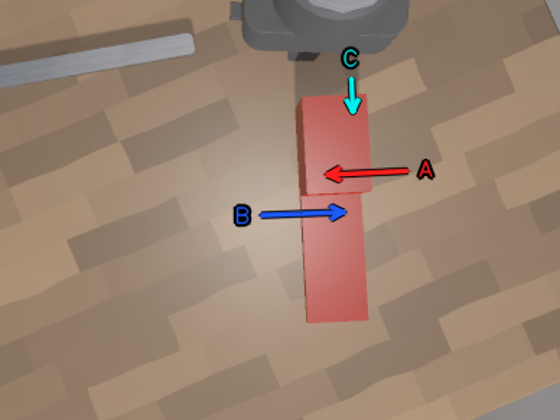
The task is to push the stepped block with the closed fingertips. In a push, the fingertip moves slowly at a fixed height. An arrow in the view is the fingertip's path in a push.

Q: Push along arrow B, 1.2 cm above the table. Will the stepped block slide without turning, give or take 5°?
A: No
